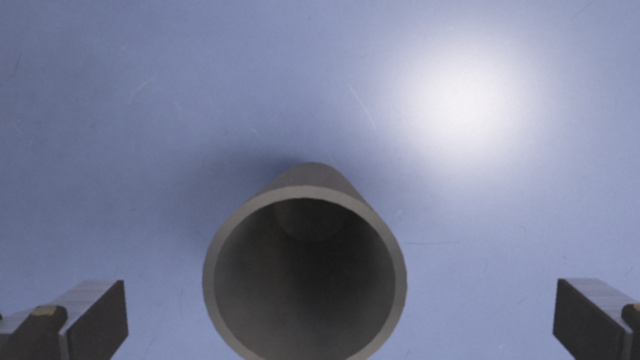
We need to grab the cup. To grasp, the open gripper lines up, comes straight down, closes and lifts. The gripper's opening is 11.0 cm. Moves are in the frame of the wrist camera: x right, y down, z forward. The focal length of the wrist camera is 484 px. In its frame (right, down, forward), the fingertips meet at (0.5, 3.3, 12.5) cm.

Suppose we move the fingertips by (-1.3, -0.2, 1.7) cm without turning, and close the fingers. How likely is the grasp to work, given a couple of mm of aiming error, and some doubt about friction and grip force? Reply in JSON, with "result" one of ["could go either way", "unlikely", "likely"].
{"result": "unlikely"}

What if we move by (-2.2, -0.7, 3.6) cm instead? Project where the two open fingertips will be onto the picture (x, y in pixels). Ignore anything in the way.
(103, 256) and (433, 255)
